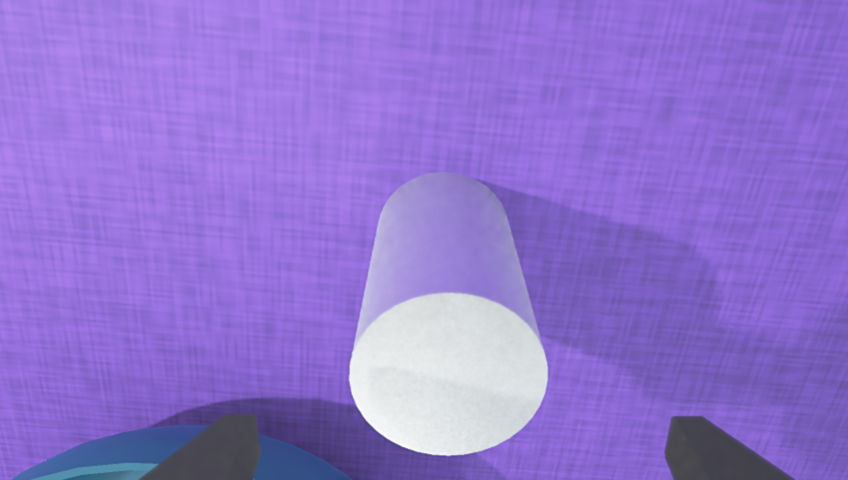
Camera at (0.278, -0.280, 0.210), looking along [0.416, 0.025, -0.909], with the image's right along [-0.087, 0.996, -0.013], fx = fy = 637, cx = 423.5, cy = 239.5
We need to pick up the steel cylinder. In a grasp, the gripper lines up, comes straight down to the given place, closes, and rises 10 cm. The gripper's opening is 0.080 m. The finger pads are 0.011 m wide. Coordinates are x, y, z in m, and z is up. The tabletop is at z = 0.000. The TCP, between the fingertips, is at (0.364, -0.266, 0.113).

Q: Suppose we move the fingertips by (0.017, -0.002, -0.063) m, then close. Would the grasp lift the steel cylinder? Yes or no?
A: Yes
